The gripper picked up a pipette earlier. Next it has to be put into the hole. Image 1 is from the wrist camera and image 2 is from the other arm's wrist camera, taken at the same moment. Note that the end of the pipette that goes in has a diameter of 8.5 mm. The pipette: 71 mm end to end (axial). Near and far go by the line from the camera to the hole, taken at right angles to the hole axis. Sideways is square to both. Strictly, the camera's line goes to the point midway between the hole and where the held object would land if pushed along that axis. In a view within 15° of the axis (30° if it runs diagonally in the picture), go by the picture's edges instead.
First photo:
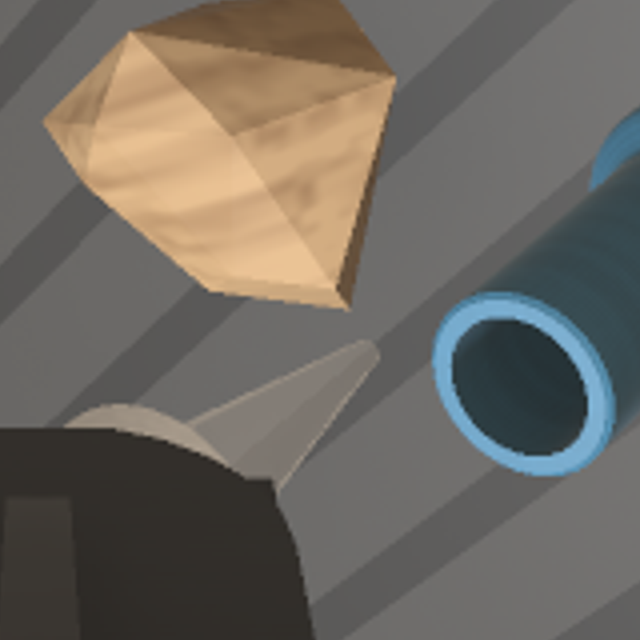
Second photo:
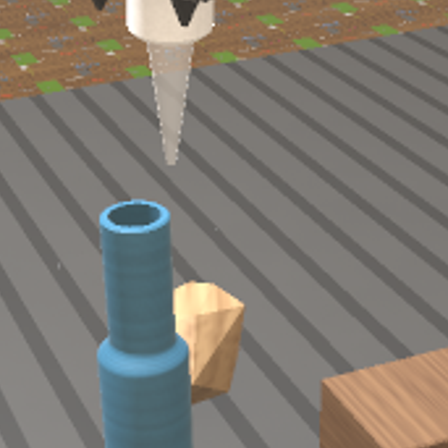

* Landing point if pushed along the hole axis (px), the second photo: (172,205)
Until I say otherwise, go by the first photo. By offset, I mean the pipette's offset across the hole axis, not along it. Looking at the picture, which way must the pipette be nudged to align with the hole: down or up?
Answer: Down
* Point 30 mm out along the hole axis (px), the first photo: (273,615)
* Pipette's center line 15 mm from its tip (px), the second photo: (170,86)
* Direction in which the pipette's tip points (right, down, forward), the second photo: [0.00, 0.80, 0.59]
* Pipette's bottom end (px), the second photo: (171,163)
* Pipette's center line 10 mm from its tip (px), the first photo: (291,413)
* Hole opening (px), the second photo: (134,215)
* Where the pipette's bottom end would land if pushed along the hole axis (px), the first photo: (432,298)
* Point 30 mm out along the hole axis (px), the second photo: (124,56)
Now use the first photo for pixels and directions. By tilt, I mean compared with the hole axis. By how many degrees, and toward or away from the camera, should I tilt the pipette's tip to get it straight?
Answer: 4.8 degrees, toward the camera.
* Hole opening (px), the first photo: (518,387)
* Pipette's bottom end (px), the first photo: (367,352)
